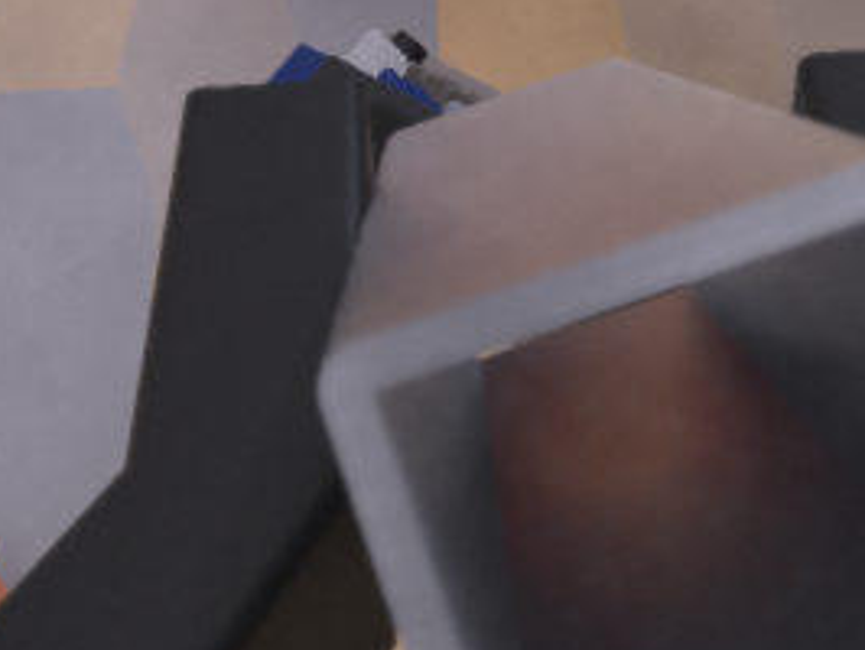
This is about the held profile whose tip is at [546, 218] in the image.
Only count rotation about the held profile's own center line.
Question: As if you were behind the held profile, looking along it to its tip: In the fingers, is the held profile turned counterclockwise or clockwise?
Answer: counterclockwise
